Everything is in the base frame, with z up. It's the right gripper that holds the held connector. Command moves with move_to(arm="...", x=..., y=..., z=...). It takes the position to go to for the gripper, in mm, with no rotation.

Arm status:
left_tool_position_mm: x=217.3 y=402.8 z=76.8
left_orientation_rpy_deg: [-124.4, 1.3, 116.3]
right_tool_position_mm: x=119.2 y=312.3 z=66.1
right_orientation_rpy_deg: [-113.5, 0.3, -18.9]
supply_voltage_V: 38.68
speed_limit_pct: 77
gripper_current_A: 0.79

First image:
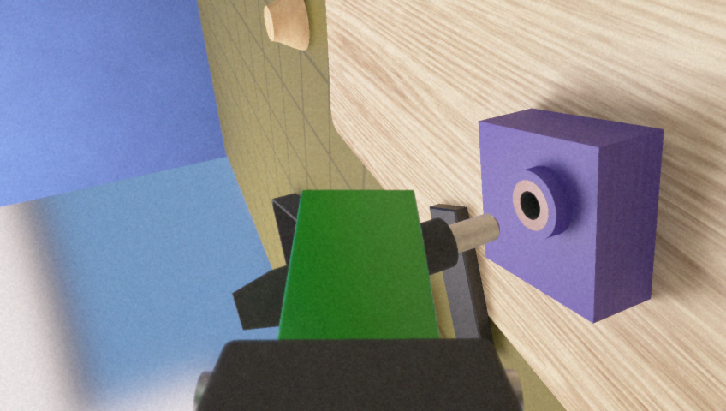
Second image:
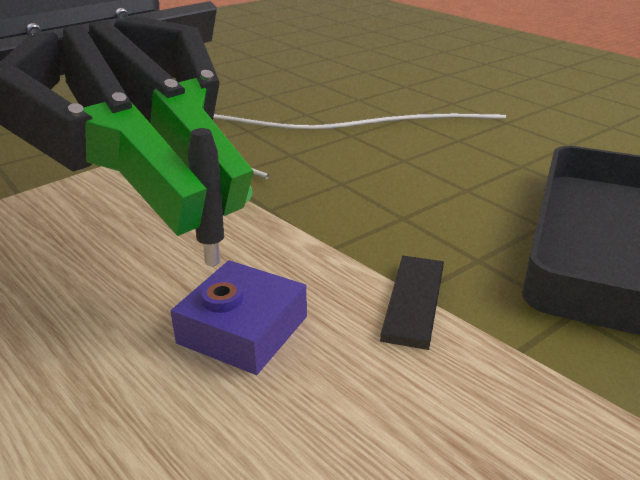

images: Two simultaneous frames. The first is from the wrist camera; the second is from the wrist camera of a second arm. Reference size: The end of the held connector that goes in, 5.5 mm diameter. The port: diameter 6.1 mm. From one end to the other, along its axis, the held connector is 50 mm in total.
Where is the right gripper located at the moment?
x=119.2 y=312.3 z=66.1
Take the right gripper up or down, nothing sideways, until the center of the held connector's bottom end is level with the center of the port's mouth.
move_to(arm="right", x=119.2, y=312.3, z=55.0)
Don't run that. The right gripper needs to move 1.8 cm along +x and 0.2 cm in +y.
move_to(arm="right", x=137.2, y=314.3, z=66.1)
